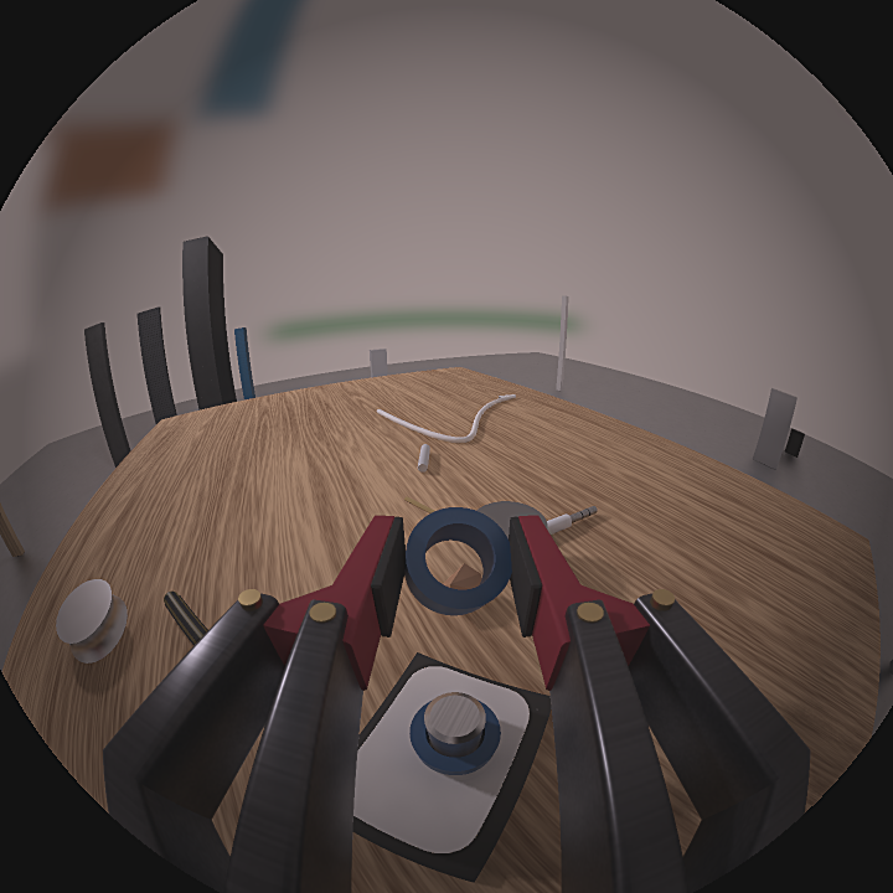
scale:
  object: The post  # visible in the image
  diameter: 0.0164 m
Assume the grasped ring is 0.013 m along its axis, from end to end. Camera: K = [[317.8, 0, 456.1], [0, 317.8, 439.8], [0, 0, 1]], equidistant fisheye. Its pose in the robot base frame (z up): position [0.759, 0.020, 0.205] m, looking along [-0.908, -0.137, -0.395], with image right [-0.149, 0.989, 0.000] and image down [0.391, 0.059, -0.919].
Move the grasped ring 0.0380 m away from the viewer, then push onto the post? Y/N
No. That move goes the wrong way. Swing the grasped ring's tail end 10° to the left and 28° away from the viewer, pivoting on its leading end. Shift the grasped ring 0.0380 m toward the viewer. Then slide it straight on.
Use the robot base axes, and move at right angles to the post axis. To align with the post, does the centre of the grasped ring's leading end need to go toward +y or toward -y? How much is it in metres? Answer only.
+y, 0.0064 m
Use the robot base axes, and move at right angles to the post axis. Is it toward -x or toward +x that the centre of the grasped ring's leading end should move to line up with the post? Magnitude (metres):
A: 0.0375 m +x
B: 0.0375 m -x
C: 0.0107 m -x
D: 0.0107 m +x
A
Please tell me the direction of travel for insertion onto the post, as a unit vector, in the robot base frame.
[0.00, 0.00, -1.00]
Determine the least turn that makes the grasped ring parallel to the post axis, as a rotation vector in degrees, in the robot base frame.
[15, -25, 0]
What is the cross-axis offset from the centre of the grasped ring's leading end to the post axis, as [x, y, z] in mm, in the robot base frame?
[37.5, 6.4, 0.0]
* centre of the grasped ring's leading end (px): (452, 568)
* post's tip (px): (454, 715)
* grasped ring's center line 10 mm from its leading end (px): (458, 558)
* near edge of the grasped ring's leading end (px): (448, 615)
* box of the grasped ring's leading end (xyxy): [404, 525, 498, 615]
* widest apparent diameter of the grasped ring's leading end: 96 px
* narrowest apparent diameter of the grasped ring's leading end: 89 px
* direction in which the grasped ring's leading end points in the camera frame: [-0.18, 0.62, 0.76]
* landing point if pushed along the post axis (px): (453, 610)
